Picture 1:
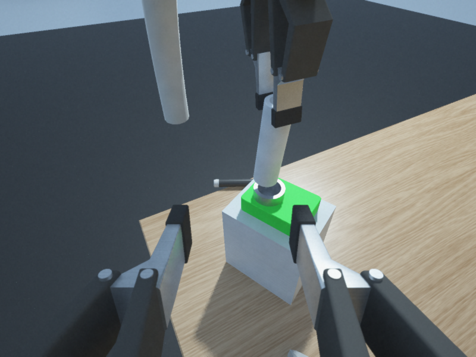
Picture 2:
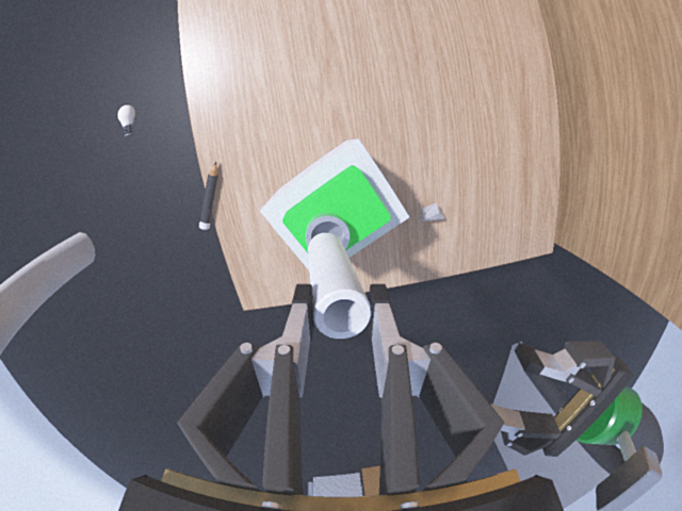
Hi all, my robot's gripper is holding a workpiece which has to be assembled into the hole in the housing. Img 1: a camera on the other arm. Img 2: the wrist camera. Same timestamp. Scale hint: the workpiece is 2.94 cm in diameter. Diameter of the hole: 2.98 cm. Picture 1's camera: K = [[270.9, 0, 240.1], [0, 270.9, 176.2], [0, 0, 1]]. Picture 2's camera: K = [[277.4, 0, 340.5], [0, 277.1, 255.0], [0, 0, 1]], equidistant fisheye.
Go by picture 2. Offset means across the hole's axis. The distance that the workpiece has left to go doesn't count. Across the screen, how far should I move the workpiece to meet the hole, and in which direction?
2.3 mm to the right
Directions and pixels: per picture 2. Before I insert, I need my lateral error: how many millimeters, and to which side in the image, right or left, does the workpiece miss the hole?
2.3 mm, left
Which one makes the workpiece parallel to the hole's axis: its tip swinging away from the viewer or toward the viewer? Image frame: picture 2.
Toward
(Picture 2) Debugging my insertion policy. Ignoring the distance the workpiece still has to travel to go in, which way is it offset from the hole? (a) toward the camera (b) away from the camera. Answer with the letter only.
b
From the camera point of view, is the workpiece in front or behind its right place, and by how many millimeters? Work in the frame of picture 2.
Behind, 5.3 mm
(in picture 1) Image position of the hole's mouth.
(269, 187)
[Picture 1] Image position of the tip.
(265, 178)
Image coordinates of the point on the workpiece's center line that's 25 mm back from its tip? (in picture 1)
(268, 162)
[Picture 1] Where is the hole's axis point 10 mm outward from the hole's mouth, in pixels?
(269, 181)
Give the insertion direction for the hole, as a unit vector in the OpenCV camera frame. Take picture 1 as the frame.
[0.01, 0.73, 0.68]
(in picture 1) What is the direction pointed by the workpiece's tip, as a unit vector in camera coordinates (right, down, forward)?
[-0.07, 0.70, 0.71]
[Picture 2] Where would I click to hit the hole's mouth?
(327, 237)
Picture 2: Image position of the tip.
(325, 249)
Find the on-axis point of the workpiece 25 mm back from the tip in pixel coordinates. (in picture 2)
(328, 260)
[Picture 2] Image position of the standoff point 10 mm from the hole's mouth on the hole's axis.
(327, 241)
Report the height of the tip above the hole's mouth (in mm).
15.9 mm
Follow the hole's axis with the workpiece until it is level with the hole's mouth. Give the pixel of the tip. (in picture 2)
(325, 243)
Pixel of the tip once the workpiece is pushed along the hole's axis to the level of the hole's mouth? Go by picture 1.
(264, 187)
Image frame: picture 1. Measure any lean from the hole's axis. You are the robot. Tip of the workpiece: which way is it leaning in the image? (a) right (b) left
b
